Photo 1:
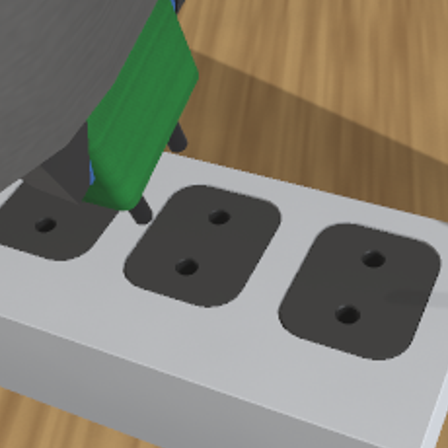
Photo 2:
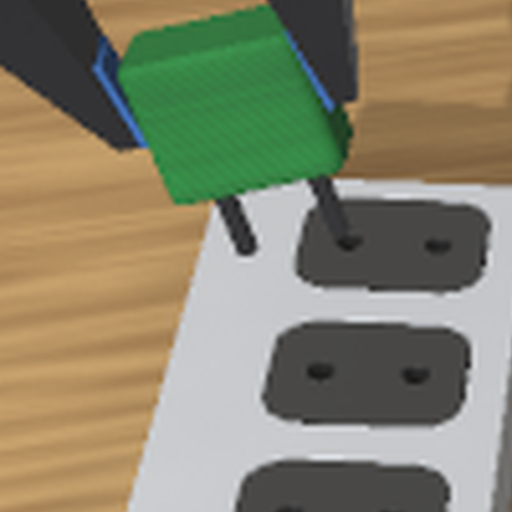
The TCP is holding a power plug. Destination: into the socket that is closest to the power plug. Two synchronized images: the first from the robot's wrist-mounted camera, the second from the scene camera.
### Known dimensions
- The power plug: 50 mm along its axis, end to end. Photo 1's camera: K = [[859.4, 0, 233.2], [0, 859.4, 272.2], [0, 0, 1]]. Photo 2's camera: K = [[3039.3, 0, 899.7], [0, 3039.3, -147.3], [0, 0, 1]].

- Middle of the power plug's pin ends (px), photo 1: (161, 181)
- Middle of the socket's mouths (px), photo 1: (203, 241)
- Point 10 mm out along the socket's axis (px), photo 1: (199, 213)
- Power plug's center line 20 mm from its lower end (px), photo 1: (133, 128)
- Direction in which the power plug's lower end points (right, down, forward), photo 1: [0.21, 0.43, 0.88]
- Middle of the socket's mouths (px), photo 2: (368, 372)
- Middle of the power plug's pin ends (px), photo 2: (294, 242)
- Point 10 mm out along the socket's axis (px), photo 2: (367, 333)
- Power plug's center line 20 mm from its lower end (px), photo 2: (261, 160)
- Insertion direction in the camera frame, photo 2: [-0.07, 0.86, 0.50]
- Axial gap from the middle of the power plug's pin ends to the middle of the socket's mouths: 32 mm
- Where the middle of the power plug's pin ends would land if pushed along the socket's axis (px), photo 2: (299, 369)
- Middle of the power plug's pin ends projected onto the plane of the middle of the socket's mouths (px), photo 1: (178, 278)

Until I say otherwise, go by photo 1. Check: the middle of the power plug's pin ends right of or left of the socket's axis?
Left

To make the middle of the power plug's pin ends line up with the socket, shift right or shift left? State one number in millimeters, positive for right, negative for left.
8

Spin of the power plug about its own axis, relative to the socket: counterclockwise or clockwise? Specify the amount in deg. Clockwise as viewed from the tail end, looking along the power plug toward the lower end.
0°

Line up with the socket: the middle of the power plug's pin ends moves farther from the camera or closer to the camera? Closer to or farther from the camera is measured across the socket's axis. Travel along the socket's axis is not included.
Farther

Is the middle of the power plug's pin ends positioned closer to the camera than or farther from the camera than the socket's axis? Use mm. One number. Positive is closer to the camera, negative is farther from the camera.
12

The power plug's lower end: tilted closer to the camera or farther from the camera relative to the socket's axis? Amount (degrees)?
14° farther

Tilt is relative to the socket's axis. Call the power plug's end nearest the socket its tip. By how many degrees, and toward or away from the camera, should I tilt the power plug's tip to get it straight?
14 degrees, toward the camera.

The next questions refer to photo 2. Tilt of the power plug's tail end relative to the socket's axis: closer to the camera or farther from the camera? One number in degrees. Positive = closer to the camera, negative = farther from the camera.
-4

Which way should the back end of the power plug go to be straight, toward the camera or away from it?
Toward the camera, by 4°.
